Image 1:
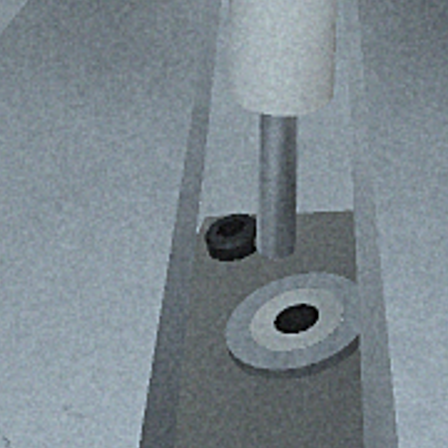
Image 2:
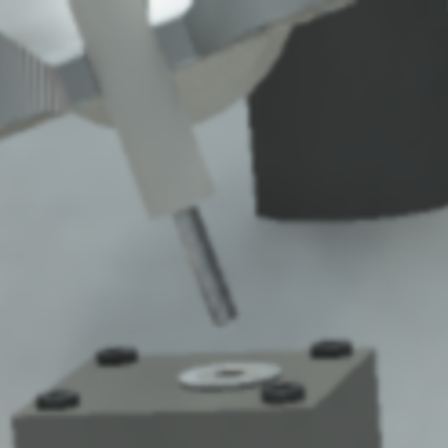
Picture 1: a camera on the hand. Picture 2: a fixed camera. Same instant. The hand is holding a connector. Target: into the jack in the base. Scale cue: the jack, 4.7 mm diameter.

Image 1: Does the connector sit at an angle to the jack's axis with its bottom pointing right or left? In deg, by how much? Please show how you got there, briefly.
Bottom at x=275, y=251
20 mm back along its center line: x=280, y=69
If it were straight, that would be at x=223, y=72
The difference has a component of 55.8 px right
At about 10.21 px/mm, that's 55.8 / 10.21 = 5.5 mm
Its top leans asin(5.5 / 20) = 16° that way, so its bottom points left
Final answer: 16° left
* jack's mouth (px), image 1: x=296, y=319
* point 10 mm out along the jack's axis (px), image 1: x=271, y=231
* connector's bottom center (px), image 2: x=227, y=322
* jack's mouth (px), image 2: x=229, y=373
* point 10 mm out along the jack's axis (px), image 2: x=224, y=305
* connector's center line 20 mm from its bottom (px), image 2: x=177, y=192
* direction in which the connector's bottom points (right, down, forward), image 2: [0.36, 0.89, 0.28]
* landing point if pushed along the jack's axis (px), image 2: x=231, y=374
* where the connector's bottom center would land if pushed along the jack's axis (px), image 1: x=294, y=316
